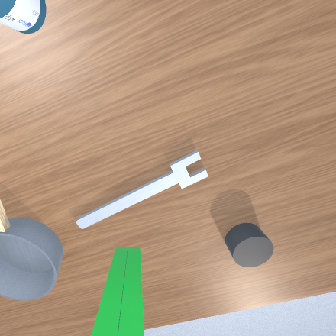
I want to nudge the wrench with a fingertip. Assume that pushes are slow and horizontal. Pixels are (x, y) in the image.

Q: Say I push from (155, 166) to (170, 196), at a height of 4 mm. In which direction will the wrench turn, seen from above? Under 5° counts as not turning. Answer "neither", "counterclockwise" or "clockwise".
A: clockwise
